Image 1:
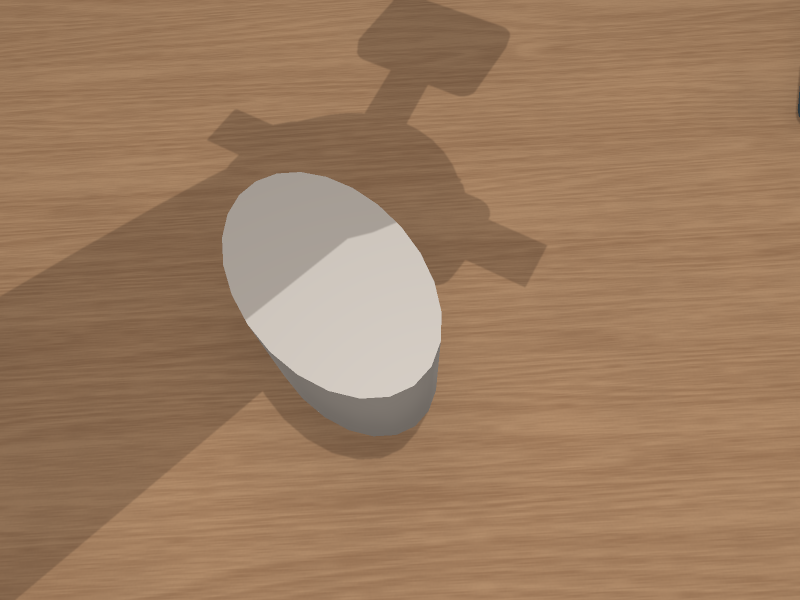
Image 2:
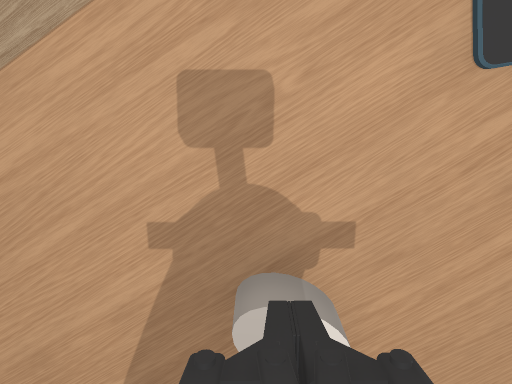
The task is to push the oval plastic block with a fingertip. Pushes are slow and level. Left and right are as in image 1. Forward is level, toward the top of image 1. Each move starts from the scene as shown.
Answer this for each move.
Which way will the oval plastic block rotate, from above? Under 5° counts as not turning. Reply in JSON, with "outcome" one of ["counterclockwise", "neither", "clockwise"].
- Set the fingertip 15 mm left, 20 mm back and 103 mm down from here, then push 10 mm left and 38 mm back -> {"outcome": "neither"}
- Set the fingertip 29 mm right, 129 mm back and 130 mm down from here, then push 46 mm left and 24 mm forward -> {"outcome": "clockwise"}
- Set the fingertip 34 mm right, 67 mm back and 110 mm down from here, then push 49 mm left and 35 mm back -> {"outcome": "clockwise"}
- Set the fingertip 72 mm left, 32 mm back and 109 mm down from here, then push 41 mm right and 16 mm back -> {"outcome": "clockwise"}
